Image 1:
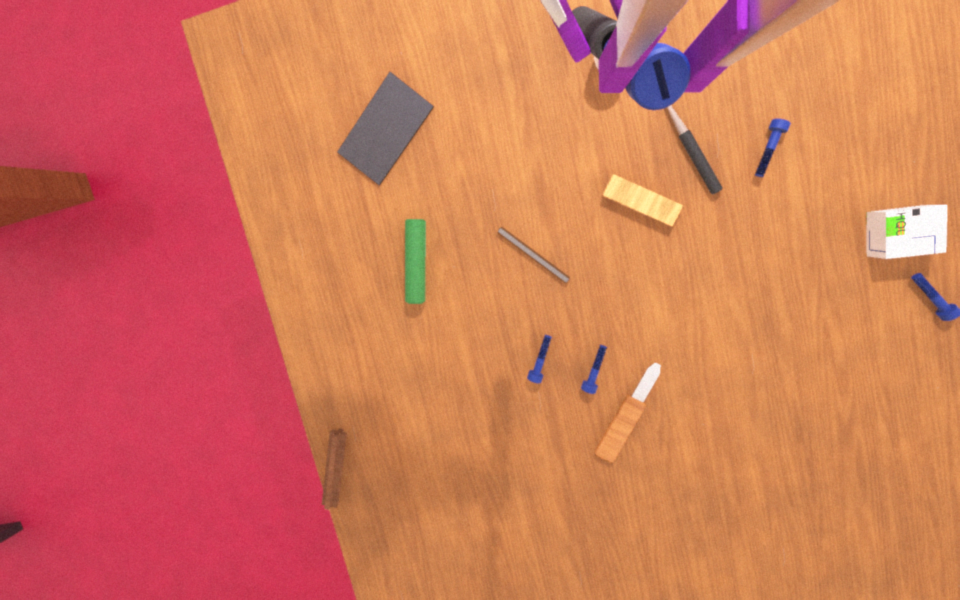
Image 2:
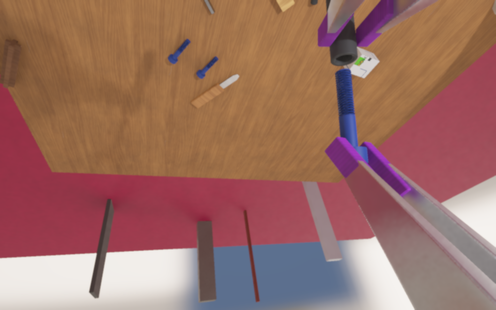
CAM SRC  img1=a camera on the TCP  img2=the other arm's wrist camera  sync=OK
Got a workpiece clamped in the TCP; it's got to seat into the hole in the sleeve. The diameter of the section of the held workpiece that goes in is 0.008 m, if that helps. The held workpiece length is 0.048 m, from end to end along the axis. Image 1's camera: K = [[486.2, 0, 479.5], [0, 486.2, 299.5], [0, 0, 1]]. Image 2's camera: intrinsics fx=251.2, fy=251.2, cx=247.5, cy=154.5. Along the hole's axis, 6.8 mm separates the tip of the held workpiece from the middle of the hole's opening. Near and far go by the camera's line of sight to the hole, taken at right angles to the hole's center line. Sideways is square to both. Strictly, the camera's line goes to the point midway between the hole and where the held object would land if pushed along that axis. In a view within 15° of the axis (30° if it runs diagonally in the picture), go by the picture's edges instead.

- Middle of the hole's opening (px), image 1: (614, 44)
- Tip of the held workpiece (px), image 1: (615, 49)
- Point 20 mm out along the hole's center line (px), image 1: (629, 54)
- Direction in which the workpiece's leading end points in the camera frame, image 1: [-0.02, -0.59, 0.81]
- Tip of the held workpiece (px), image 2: (342, 72)
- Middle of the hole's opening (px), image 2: (344, 60)
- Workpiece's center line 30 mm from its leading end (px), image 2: (347, 128)
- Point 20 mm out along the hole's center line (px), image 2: (347, 96)
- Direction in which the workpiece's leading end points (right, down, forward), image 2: [-0.02, -0.99, 0.16]
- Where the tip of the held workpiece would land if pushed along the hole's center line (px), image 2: (341, 59)
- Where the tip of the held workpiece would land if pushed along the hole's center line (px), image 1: (610, 45)
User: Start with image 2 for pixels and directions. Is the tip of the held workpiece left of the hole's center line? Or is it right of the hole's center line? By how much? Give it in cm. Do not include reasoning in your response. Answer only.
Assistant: Left, 0.1 cm
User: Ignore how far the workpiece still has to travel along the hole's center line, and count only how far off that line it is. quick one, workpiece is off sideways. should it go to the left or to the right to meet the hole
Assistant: to the right
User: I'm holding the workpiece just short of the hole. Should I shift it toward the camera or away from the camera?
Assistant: I should shift it away from the camera.
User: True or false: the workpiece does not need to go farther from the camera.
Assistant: False
